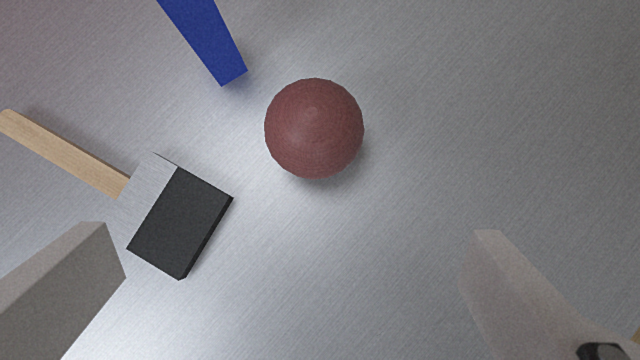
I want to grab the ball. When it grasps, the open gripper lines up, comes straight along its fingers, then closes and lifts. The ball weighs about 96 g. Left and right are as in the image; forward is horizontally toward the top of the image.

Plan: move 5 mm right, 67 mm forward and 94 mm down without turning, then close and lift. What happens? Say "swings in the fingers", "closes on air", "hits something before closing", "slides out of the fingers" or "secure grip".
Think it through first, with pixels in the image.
Open fingertips: (232, 133) and (396, 135)
Their height above the table: 42 mm
Way in: clear.
The fingers overlap it by 24 mm from their tips.
Width at the pads: 63 mm
Once gripped, the pads press on it about 15° from head-on.
Weight: about 96 g
Center of mass: (314, 129)
The pads can hold that.
Answer: secure grip

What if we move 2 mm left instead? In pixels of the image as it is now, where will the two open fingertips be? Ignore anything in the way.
(109, 251) and (457, 259)

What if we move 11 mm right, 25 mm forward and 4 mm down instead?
(164, 174) and (487, 180)

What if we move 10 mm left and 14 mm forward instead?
(90, 207) and (430, 214)

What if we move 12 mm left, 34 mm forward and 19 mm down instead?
(126, 157) and (402, 162)

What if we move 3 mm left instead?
(106, 251) and (453, 259)

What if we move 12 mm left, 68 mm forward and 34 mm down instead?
(155, 91) and (390, 95)

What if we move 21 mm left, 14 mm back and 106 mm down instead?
(193, 257) and (356, 261)

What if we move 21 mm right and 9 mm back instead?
(181, 283) and (535, 291)
